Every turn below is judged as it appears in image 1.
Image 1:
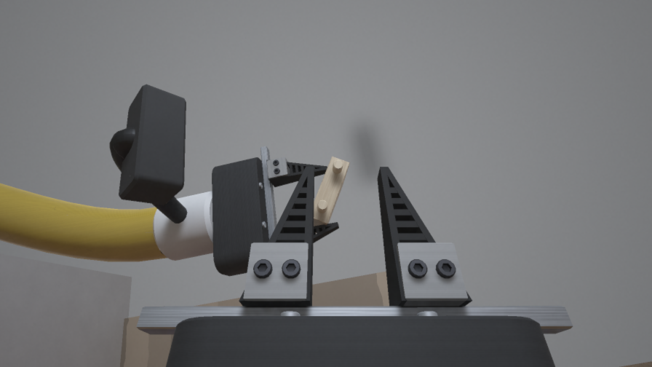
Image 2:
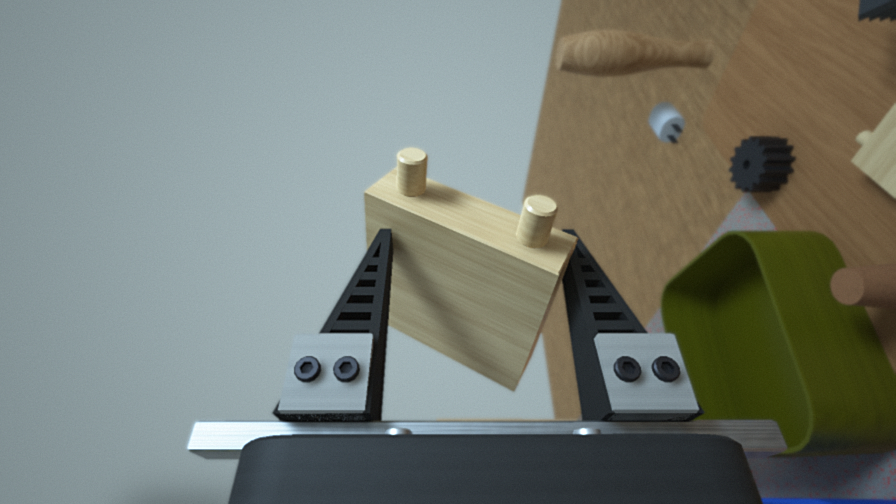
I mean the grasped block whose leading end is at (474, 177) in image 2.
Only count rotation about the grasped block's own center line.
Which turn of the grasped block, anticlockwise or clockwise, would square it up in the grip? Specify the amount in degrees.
Anticlockwise, 29°
